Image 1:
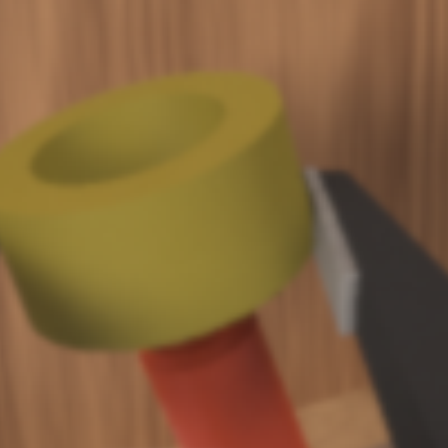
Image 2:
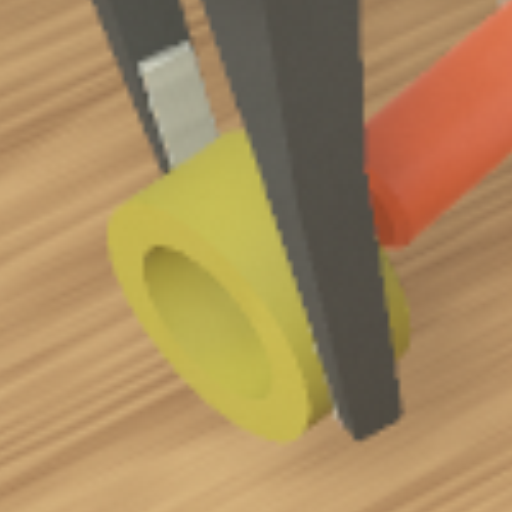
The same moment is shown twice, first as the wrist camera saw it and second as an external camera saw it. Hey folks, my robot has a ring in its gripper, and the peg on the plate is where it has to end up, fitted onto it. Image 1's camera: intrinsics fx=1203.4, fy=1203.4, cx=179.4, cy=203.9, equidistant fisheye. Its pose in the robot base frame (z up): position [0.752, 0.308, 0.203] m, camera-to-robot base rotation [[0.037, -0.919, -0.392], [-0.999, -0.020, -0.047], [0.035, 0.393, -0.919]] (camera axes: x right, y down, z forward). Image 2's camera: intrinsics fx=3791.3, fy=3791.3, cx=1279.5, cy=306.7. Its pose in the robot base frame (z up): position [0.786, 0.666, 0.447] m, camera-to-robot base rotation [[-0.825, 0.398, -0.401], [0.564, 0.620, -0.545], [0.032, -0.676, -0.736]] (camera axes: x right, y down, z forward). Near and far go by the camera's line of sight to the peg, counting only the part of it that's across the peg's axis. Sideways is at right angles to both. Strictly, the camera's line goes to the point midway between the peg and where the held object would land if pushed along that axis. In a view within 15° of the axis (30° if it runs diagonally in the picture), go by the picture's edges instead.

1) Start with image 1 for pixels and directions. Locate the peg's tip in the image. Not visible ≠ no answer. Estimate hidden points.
[193, 325]

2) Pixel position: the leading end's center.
[169, 266]

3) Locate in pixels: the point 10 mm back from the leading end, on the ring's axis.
[147, 198]

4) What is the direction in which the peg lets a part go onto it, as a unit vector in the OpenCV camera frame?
[0.35, 0.86, 0.38]

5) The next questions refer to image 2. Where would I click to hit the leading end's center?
[311, 248]

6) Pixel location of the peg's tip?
[357, 208]

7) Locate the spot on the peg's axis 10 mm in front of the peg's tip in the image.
[307, 251]

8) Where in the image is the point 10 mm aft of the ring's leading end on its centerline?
[256, 288]

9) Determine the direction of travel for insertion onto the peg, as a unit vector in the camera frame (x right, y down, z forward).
[0.55, -0.61, 0.58]

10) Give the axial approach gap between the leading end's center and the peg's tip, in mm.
9.1

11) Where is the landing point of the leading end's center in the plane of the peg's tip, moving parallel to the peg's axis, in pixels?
[357, 208]

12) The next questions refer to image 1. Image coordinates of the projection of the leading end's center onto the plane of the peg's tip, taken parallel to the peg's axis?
[193, 324]

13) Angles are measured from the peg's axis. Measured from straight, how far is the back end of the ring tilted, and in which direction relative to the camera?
1.9°, toward the camera

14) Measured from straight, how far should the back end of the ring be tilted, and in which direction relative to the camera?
1.9°, away from the camera

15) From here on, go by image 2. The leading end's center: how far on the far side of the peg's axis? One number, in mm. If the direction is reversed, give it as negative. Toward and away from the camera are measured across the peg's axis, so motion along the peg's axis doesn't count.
+0.2
